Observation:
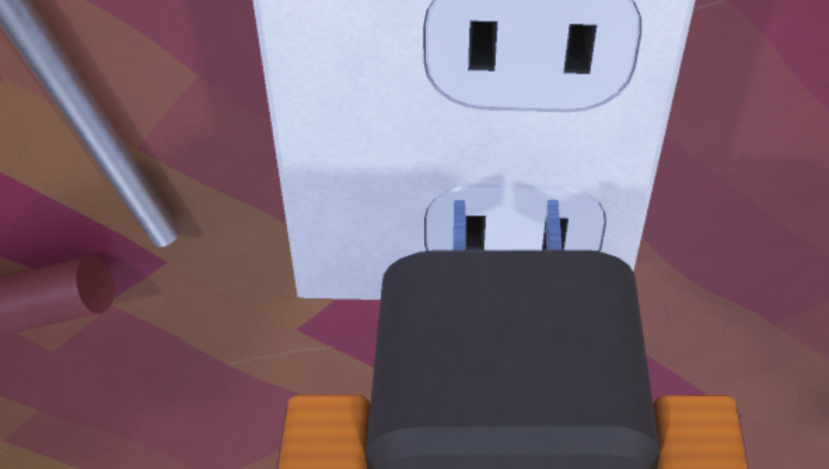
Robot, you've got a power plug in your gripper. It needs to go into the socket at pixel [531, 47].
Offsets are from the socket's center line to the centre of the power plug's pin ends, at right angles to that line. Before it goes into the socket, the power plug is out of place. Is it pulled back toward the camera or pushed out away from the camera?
Pushed out
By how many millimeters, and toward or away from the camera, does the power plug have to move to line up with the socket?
22 mm toward the camera.
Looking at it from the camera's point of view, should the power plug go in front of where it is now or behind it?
front
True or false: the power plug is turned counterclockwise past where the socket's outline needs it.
True
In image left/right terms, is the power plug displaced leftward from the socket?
Yes
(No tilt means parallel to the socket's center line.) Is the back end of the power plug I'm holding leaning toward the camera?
Yes.
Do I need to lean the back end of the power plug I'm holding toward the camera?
No.
